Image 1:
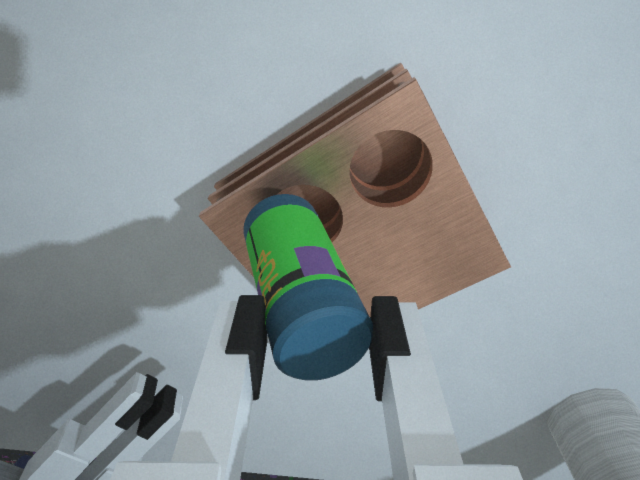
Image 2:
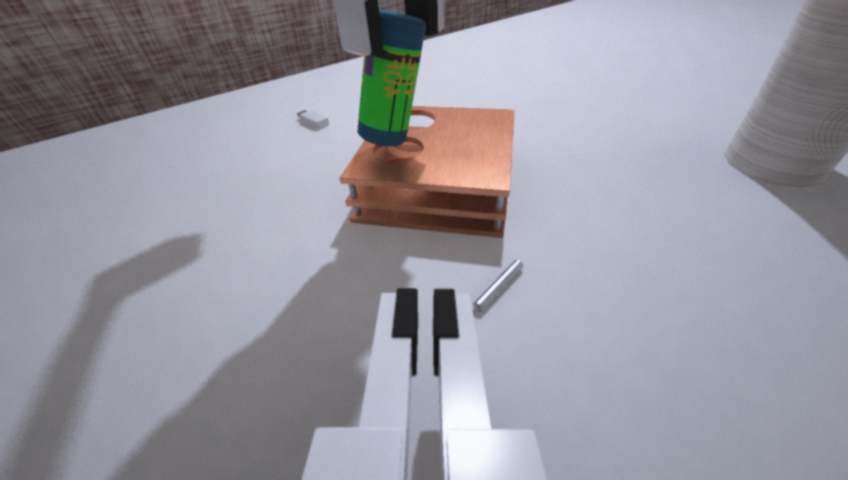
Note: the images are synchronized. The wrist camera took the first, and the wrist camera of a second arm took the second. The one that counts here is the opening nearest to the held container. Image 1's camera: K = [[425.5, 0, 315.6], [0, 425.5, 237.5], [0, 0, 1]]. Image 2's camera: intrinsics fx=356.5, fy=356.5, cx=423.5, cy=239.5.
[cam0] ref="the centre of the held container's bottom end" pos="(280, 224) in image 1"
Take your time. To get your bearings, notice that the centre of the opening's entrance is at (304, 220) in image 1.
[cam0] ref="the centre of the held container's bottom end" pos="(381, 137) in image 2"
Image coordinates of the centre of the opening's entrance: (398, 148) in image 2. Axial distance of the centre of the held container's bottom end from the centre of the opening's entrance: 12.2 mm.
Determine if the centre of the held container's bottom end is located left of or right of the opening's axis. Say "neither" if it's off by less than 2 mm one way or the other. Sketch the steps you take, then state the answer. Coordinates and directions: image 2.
Leading end at (381, 137), opening at (398, 148)
Gap along the axis ≈ 12.2 mm
Pushed straight in, it lands at (383, 152)
Its miss has a component of 14.8 px left
Scale that way ≈ 1.3 px/mm
Offset = 14.8 / 1.3 = 11.4 mm
Answer: Left
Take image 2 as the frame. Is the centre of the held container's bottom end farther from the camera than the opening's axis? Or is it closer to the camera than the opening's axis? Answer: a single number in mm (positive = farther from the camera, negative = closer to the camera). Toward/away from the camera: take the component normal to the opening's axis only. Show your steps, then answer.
Image 2: leading end at (381, 137), opening at (398, 148)
Image 1: leading end at (280, 224), opening at (304, 220)
Let g be the gap along the axis, d the offset away from image 2's camera, and s the offset to the right in image 2
s ≈ -11.3 mm
In image 2 it looks 8.8 mm out along the axis: 0.88 g + 0.48 d + 0.01 s = 8.8
In image 1 it looks 3.1 mm out along the axis: 0.49 g - 0.73 d + 0.48 s = 3.1
Solving: g = 12.1 mm, d = -3.6 mm
Answer: -3.6
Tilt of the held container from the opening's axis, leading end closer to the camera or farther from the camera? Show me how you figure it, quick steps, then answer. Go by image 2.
If it were straight, the held container would be seen about 63° from end-on
It's seen about 70° from end-on
Its back end leans 70 - 63 = 7° farther from the camera, so its leading end points closer to the camera
Answer: Closer
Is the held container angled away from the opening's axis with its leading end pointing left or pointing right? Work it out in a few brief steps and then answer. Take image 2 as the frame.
Leading end at (381, 137)
50 mm back along its center line: (391, 64)
If it were straight, that would be at (371, 66)
The difference has a component of 20.1 px right
At about 1.53 px/mm, that's 20.1 / 1.53 = 13.1 mm
Its back end leans asin(13.1 / 50) = 15° that way, so its leading end points left
Answer: Left
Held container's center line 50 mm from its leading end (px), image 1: (305, 293)
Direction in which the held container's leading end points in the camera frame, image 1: [-0.27, -0.56, 0.78]
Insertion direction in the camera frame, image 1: [0.01, -0.52, 0.85]
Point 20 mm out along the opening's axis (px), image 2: (395, 123)
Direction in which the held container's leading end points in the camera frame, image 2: [-0.20, 0.80, 0.57]
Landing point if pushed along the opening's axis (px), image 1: (282, 213)
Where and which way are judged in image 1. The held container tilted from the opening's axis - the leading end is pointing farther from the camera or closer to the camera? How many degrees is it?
Closer, 2°
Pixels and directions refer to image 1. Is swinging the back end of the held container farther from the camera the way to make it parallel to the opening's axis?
No
